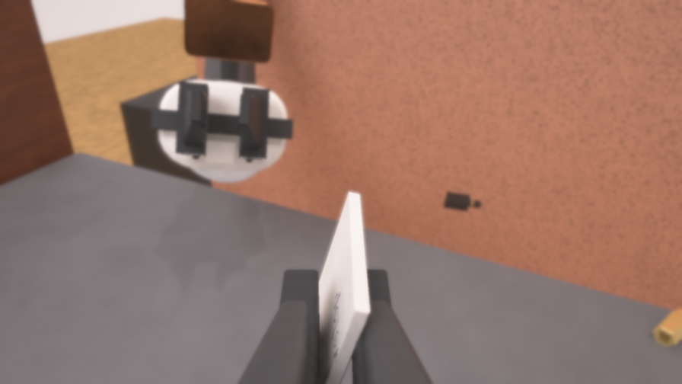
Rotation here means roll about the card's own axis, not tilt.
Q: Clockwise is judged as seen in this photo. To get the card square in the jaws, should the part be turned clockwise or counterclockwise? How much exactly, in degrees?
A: 15 degrees counterclockwise
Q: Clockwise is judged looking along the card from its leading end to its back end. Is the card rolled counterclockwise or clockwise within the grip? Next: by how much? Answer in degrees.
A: 15 degrees counterclockwise
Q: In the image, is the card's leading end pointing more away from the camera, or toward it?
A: away
